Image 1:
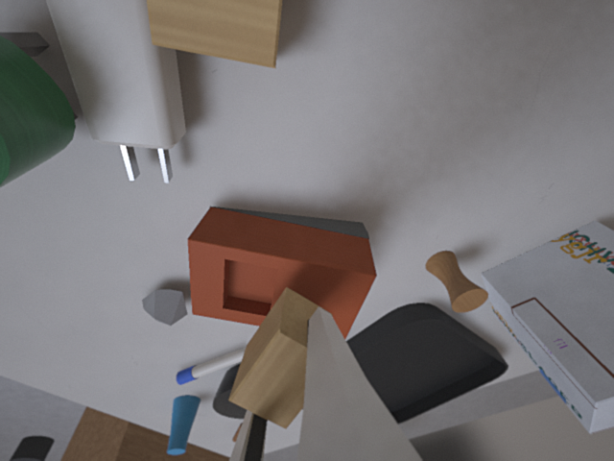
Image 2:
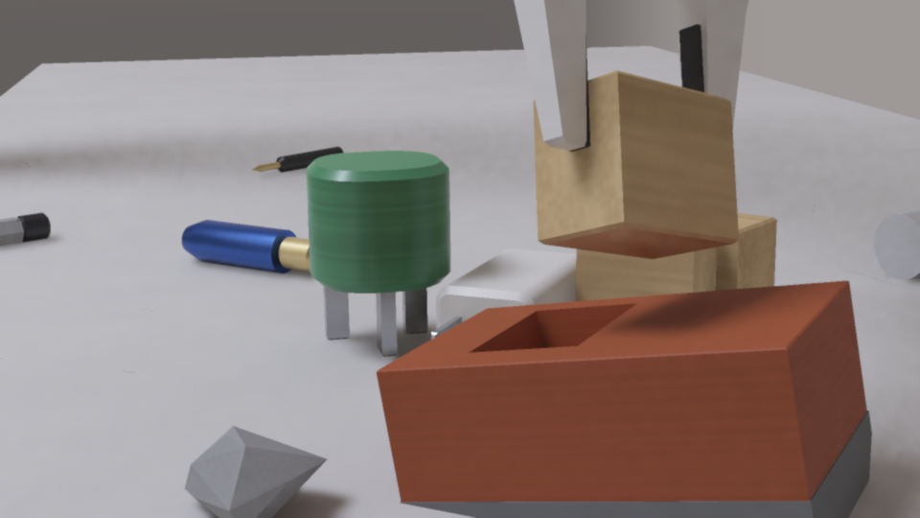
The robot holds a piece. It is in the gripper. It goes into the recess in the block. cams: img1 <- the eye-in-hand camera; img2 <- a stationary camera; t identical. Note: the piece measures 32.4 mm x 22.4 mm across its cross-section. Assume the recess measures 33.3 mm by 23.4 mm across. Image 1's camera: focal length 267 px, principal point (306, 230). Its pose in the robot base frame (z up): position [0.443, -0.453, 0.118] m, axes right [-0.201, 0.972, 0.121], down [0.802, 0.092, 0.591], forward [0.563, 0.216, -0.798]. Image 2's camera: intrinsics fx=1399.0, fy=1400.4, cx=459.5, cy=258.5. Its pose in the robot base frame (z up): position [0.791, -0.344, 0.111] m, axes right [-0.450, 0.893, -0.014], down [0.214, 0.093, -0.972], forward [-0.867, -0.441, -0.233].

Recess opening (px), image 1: (248, 290)
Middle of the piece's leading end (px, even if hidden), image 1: (288, 328)
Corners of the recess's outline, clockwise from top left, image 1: (224, 258), (278, 269), (269, 316), (222, 308)
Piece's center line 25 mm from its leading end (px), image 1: (284, 373)
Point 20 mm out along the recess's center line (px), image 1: (236, 327)
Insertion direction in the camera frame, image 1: [0.06, -0.56, 0.82]
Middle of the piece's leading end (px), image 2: (639, 244)
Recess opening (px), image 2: (555, 327)
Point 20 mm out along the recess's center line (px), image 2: (538, 230)
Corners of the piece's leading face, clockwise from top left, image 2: (543, 244), (623, 227), (733, 243), (652, 259)
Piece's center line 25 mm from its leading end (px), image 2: (633, 118)
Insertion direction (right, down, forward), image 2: [0.18, 0.97, 0.15]
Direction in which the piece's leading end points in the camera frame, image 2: [0.02, 0.99, -0.17]
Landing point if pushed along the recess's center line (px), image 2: (651, 322)
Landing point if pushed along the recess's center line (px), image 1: (292, 300)
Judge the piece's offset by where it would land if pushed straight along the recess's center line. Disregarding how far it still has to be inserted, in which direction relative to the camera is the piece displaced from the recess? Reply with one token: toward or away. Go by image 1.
away
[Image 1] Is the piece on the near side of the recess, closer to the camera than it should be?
No
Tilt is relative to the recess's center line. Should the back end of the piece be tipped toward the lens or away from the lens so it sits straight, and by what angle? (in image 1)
Away from the lens, 20°
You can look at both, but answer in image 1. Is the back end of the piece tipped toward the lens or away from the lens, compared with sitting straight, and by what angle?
Toward the lens, 20°
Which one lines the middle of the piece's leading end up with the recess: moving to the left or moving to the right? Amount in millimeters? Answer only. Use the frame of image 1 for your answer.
Left, 21 mm
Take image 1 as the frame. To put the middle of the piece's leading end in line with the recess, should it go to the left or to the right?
Left
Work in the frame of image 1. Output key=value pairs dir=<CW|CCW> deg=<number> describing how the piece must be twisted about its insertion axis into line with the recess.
dir=CCW deg=21
